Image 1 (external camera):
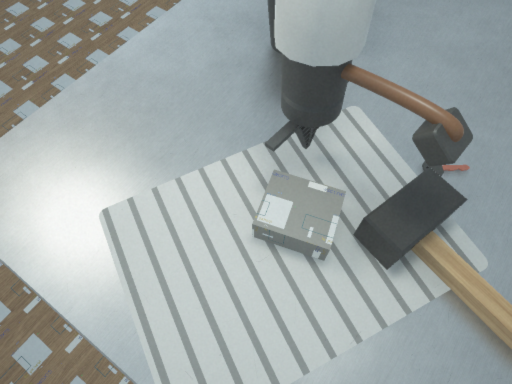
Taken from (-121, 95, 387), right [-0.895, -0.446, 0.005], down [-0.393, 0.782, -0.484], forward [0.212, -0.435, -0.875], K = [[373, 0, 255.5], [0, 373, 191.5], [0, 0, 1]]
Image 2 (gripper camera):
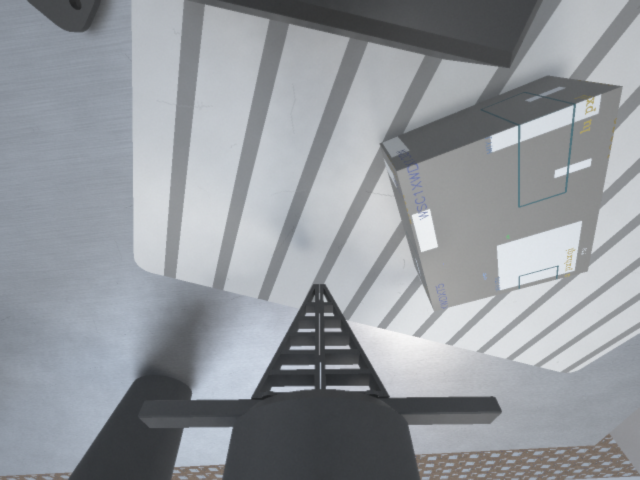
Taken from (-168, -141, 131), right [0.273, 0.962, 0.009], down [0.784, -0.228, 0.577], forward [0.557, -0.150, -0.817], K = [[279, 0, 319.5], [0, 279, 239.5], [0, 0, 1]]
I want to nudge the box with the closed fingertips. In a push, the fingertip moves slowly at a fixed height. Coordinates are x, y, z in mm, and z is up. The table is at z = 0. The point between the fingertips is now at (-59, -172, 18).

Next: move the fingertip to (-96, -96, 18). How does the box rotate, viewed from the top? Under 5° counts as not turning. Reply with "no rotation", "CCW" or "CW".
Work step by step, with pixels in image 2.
The push goes from (319, 287) to (458, 196).
In image 2, it goes mostly right.
The center of mass is at (483, 207).
The push's line passes above the center of mass.
Pushing right, above the center of mass, turns it clockwise.
Answer: CW
